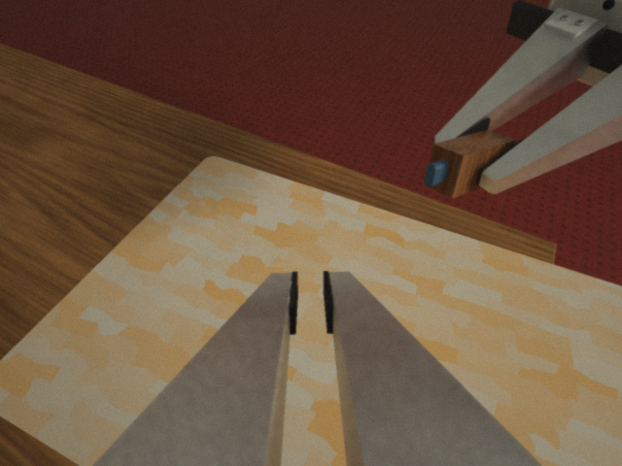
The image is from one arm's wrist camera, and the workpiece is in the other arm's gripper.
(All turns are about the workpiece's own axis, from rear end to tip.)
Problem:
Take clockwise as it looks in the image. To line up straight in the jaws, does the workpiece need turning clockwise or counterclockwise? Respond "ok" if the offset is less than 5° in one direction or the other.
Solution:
clockwise

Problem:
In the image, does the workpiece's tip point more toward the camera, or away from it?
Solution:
toward
